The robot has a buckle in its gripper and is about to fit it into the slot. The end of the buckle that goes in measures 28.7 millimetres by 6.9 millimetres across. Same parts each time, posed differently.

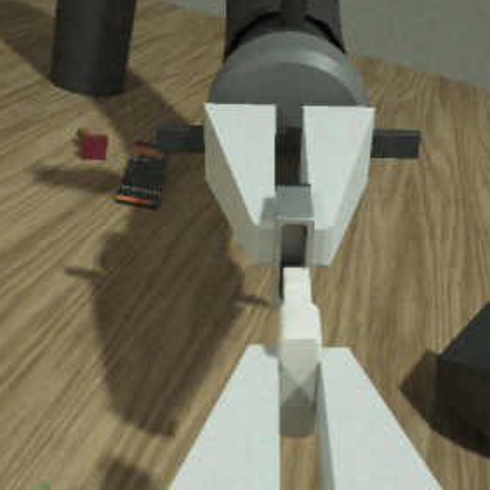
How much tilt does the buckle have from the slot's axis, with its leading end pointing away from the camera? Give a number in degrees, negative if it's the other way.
0
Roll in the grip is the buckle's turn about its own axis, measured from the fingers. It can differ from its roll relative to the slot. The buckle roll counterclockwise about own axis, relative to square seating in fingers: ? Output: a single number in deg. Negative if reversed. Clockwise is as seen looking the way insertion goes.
0
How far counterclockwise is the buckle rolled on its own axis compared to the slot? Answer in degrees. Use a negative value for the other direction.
0
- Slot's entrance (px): (292, 266)
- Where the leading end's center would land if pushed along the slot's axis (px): (292, 266)

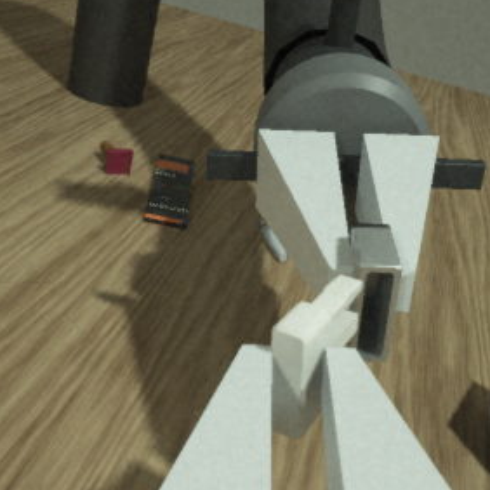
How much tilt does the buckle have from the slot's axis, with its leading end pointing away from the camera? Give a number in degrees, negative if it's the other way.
9
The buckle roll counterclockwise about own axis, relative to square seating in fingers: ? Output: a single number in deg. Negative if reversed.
0
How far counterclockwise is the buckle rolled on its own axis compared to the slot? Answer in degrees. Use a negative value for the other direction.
1
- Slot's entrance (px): (374, 316)
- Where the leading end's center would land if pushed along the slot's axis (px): (345, 306)

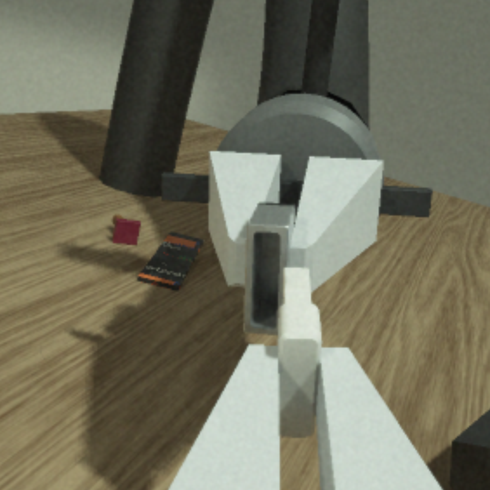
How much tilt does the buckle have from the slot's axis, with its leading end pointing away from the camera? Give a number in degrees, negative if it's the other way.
-10
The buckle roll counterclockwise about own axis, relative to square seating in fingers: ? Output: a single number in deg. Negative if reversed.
0
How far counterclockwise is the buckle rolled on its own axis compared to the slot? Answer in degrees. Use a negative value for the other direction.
0
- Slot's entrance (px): (265, 281)
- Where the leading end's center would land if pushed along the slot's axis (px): (295, 302)

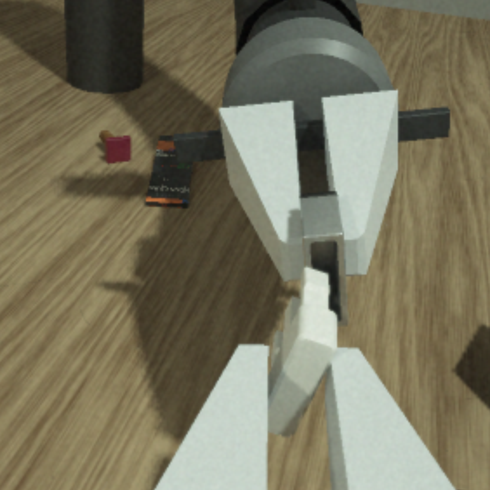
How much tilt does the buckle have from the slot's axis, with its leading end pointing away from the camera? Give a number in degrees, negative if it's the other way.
3
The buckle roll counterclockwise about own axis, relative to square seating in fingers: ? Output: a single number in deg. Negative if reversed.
-17
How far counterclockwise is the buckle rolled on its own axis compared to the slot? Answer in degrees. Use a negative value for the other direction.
-25
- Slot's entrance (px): (326, 283)
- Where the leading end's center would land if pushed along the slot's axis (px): (298, 284)

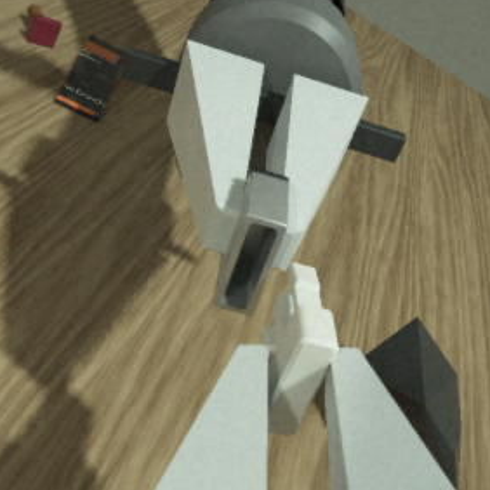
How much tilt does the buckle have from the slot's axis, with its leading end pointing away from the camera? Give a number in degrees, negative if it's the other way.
2
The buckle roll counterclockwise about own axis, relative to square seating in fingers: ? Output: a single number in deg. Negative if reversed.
-17
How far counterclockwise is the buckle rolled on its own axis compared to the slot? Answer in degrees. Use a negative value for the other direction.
-1
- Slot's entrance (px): (248, 268)
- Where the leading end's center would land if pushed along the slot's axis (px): (287, 298)
